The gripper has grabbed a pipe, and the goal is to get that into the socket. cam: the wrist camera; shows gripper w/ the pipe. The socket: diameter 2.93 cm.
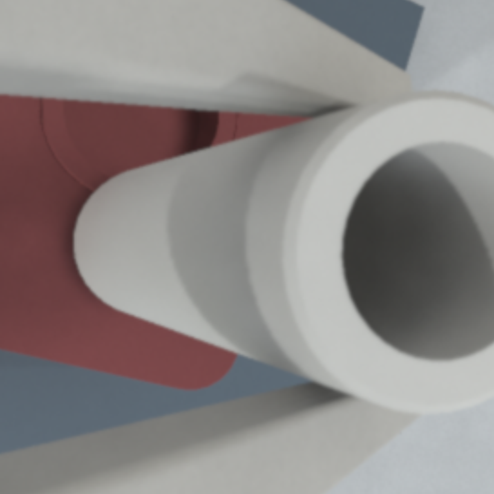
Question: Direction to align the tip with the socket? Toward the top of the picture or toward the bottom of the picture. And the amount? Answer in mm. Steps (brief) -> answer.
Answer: Tip at [155, 241], socket at [144, 110]
Gap along the axis ≈ 5.5 mm
Pushed straight in, it lands at [150, 241]
Its miss has a component of 130.0 px toward the bottom of the picture
Scale that way ≈ 5.03 px/mm
Offset = 130.0 / 5.03 = 25.8 mm
=> Up, 25.8 mm

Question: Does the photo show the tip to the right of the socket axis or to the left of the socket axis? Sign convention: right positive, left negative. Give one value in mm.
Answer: 1.6
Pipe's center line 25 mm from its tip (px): [184, 242]
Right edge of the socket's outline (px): [219, 115]
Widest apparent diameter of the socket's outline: 157 px
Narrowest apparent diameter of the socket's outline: 145 px
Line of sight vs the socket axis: 12°
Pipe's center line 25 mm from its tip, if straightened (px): [184, 242]
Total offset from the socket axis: 25.9 mm
